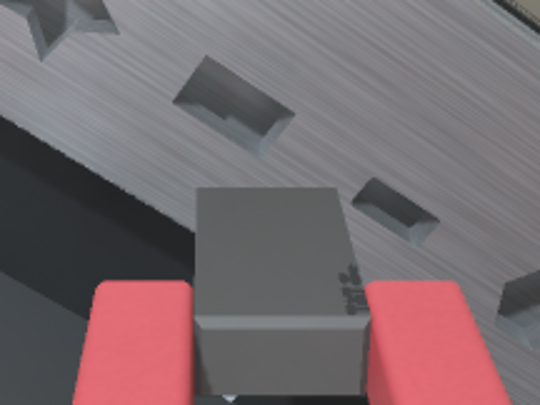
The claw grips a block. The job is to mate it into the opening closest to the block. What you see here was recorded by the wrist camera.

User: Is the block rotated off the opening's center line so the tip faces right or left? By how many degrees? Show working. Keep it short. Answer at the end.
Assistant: Tip at (265, 218)
30 mm back along its center line: (281, 362)
If it were straight, that would be at (277, 368)
The difference has a component of 4.1 px right
At about 10.54 px/mm, that's 4.1 / 10.54 = 0.4 mm
Its back end leans asin(0.4 / 30) = 1° that way, so its tip points left
Answer: Left, 1°
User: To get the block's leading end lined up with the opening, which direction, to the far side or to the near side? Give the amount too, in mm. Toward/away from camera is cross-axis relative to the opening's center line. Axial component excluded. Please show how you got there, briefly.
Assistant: Tip at (265, 218), opening at (234, 108)
Gap along the axis ≈ 38.3 mm
Pushed straight in, it lands at (255, 101)
Its miss has a component of 5.1 px to the near side
Scale that way ≈ 5.87 px/mm
Offset = 5.1 / 5.87 = 0.9 mm
Answer: Far side, 0.9 mm
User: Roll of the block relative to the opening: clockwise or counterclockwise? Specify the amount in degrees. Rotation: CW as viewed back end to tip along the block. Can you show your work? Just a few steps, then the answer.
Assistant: Across its tip, its midline runs from (203, 218) to (327, 218)
Matched to the opening, that would run from (214, 186) to (315, 249)
So it's rolled about 35° counterclockwise
Answer: Counterclockwise, 35°
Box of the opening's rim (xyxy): [171, 54, 296, 159]
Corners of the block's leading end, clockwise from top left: (203, 190), (328, 190), (325, 245), (203, 245)
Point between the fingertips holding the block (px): (276, 314)
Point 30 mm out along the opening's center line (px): (236, 195)
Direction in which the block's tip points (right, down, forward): [0.00, -0.39, 0.92]
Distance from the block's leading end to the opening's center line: 3.6 mm
